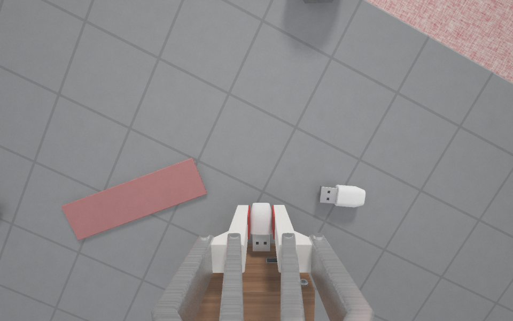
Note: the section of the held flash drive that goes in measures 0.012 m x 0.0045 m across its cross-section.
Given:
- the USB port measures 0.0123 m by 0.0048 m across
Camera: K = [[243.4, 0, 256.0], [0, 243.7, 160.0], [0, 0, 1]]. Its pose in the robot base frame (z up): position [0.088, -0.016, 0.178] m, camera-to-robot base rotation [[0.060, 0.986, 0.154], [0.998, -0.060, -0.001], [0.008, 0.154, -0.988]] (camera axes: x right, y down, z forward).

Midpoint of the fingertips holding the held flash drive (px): (261, 215)
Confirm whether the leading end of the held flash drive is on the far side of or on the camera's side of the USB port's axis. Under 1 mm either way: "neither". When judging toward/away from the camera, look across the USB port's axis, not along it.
Far side
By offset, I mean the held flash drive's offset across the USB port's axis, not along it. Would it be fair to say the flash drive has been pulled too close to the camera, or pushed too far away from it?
pushed
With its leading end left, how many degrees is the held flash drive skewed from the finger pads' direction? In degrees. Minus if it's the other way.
0
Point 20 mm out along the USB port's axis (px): (276, 232)
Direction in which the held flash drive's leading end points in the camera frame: [0.00, 1.00, 0.02]
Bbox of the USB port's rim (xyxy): [266, 258, 285, 262]
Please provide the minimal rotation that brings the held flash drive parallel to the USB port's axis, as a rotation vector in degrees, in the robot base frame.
[0, 8, 1]
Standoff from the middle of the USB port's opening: 6.0 mm
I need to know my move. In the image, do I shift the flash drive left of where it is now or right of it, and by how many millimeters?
Right of it, 10.1 mm
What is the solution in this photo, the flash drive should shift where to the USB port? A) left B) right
B
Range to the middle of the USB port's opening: 18.0 cm
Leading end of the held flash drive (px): (261, 250)
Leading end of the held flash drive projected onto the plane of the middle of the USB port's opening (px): (261, 258)
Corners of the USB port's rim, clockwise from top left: (266, 258), (284, 258), (285, 262), (267, 262)
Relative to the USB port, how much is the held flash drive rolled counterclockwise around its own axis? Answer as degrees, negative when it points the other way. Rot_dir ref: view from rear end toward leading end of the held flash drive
-1
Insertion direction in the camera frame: [0.01, 0.99, 0.15]
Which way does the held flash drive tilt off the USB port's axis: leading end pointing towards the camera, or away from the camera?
Towards
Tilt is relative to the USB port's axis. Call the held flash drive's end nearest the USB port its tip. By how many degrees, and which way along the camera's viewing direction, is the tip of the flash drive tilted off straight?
8° toward the camera
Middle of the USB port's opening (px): (276, 260)
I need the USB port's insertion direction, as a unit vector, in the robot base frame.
[1.00, -0.05, 0.00]
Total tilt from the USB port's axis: 8°
